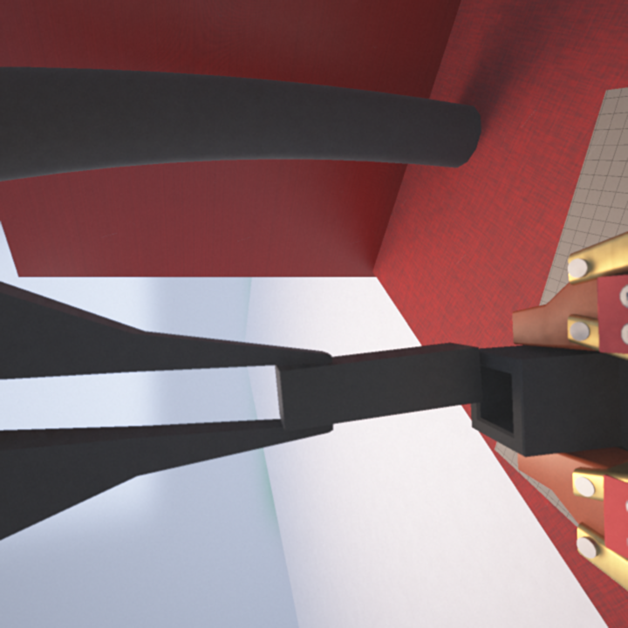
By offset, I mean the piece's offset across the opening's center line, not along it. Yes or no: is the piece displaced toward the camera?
No
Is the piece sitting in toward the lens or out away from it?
out
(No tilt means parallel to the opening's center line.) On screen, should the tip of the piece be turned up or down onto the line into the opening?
down
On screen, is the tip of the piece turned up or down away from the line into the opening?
up
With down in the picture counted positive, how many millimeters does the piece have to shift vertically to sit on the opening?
8.2 mm
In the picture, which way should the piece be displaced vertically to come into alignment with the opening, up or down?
Down
